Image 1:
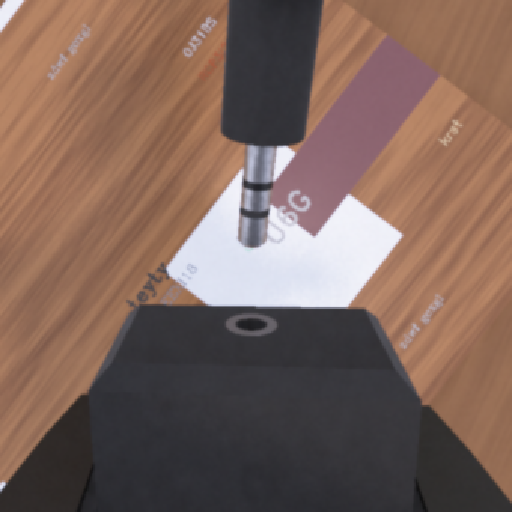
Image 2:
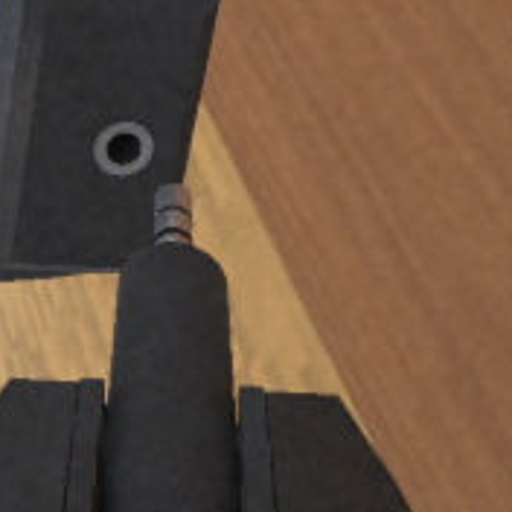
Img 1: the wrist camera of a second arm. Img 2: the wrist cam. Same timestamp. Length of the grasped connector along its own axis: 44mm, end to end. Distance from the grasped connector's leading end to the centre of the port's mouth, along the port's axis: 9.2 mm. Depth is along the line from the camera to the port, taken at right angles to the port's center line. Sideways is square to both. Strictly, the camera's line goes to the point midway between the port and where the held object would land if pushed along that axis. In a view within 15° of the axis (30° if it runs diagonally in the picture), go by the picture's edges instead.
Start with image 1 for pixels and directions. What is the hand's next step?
Swing the grasped connector's rear end 4.8° left and 12.9° away from the camera, pivoting on its tip. Shift the grasped connector 3.2 mm toward the camera. Then guide it straight in.
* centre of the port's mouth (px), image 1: [251, 324]
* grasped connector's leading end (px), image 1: [251, 243]
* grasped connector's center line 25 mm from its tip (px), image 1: [273, 27]
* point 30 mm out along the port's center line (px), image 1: [252, 64]
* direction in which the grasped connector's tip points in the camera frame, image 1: [-0.04, 0.89, 0.46]
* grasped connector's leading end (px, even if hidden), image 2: [173, 195]
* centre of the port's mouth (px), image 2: [123, 148]
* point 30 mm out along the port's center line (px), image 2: [195, 329]
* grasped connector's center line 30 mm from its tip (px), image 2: [170, 431]
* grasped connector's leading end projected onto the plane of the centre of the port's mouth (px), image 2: [153, 150]
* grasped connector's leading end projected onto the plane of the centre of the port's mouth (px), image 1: [251, 313]
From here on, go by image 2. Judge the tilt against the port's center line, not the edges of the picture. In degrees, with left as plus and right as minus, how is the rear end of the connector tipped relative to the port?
+13.6°
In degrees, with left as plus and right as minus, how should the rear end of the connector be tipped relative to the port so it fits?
-13.6°
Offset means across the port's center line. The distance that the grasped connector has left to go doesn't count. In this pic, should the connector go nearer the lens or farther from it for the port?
Nearer
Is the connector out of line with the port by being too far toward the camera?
No
